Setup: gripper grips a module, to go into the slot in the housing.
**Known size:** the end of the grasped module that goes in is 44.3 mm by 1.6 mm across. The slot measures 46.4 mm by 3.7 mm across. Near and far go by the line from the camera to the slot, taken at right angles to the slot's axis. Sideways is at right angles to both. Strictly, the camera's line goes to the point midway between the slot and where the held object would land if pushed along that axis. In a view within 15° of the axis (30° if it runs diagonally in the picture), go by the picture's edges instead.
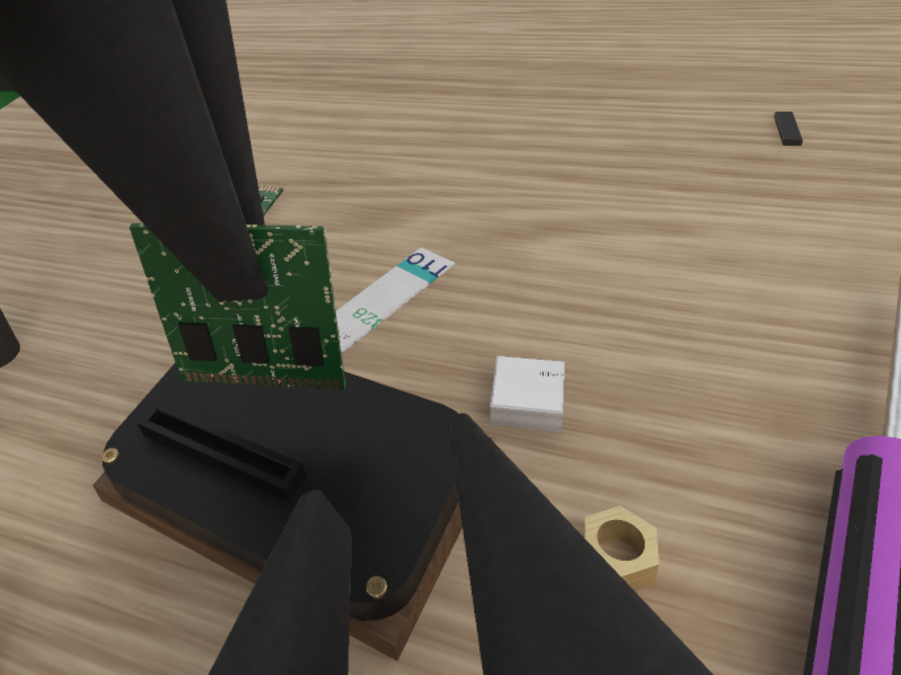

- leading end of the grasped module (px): [262, 383]
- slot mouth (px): [215, 441]
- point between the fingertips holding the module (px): [247, 289]
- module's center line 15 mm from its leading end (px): [253, 344]
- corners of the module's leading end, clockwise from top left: [184, 376], [344, 385], [343, 390], [182, 381]
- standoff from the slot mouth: 11.4 mm
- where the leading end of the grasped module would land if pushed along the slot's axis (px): [272, 410]
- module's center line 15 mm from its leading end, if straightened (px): [248, 345]
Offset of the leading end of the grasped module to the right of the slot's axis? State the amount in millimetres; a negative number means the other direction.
17.2
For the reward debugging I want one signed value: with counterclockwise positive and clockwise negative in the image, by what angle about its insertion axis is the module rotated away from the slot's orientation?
22°
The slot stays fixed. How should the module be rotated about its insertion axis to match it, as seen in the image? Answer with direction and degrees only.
clockwise 22 degrees
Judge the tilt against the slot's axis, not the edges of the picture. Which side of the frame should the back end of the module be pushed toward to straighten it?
Left
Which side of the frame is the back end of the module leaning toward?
Right
